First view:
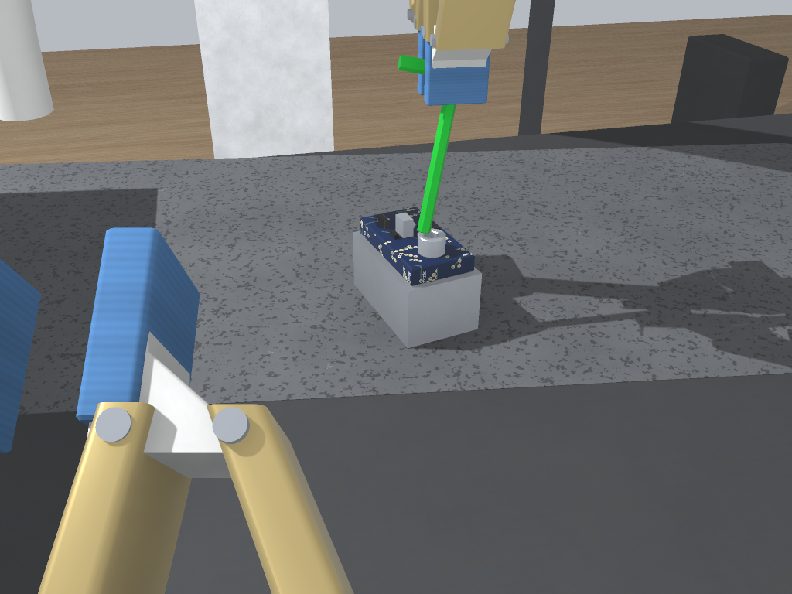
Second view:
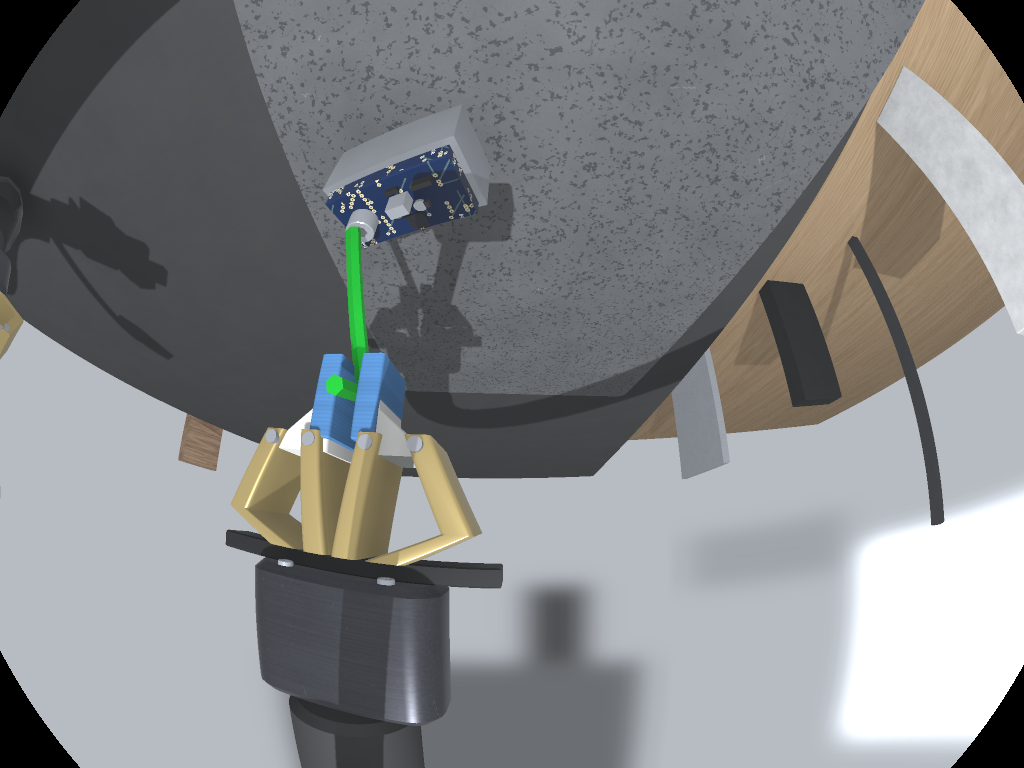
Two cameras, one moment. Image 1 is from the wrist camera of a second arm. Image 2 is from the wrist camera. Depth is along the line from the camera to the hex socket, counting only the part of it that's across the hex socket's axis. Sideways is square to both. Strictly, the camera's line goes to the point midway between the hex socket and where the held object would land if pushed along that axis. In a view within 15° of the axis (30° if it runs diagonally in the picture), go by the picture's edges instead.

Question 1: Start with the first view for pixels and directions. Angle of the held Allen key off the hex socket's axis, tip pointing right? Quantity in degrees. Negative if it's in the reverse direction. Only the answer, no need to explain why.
-10
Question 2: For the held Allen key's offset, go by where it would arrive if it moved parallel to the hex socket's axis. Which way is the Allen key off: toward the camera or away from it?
Toward the camera, 2 mm.
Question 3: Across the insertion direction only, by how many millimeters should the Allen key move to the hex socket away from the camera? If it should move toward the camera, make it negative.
+2 mm
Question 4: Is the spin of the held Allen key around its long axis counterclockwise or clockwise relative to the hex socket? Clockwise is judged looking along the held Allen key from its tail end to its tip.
Clockwise
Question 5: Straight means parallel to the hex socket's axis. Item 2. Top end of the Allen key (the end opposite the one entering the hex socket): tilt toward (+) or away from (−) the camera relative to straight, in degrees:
-15°
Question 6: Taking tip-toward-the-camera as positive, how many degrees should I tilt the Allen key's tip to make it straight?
-15 degrees
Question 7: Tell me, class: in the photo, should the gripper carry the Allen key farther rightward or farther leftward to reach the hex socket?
It should carry it farther rightward.
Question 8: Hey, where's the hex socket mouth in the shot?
(431, 234)
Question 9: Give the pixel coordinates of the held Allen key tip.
(423, 232)
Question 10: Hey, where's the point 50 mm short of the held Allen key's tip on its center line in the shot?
(445, 120)
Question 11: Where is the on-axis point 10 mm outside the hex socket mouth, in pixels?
(432, 214)
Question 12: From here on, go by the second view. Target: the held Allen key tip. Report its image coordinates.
(353, 229)
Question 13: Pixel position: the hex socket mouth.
(359, 233)
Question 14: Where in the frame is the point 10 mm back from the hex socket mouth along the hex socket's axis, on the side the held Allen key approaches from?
(353, 250)
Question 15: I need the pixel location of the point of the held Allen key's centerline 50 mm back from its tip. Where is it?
(359, 342)
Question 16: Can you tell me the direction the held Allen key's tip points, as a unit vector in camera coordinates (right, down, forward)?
[-0.21, -0.97, 0.16]
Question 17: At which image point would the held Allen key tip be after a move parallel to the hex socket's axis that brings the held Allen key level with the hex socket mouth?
(354, 226)
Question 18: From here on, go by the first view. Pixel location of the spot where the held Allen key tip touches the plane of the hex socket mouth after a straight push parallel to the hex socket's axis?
(423, 235)
